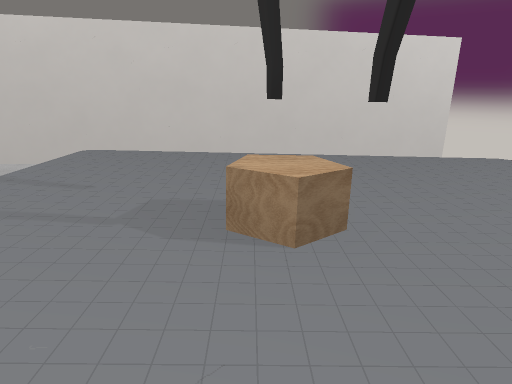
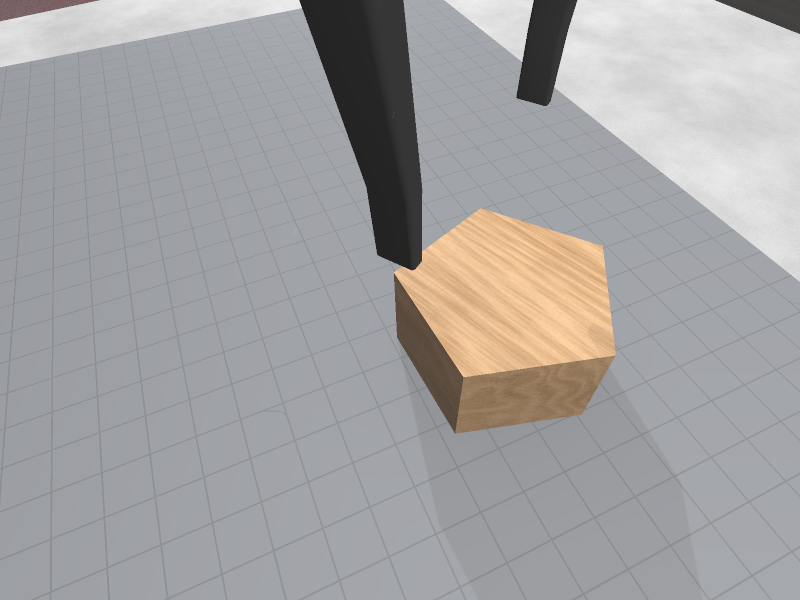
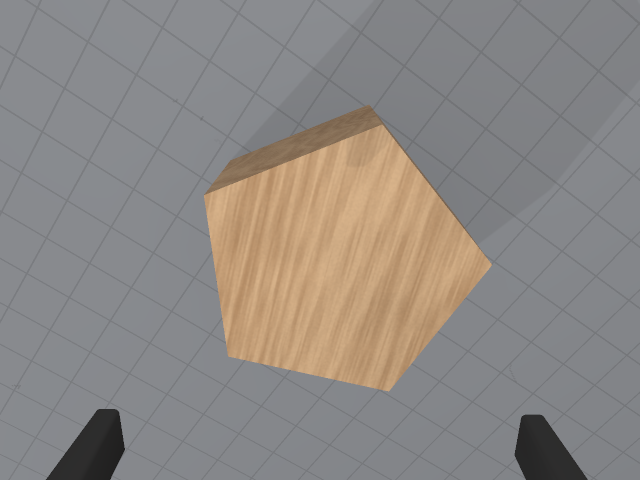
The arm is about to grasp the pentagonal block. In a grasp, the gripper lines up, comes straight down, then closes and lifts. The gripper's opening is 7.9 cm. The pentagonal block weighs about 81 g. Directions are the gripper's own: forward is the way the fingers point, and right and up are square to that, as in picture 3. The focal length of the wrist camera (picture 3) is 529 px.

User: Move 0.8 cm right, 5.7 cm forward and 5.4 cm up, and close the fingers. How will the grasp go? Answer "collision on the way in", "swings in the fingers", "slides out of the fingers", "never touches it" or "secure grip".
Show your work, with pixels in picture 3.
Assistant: Open fingertips: (204, 117) and (504, 121)
Their height above the table: 1.9 cm
Way in: clear.
The fingers overlap it by 2.0 cm from their tips.
They meet a corner or a slope.
That's too steep for friction to hold.
Answer: slides out of the fingers
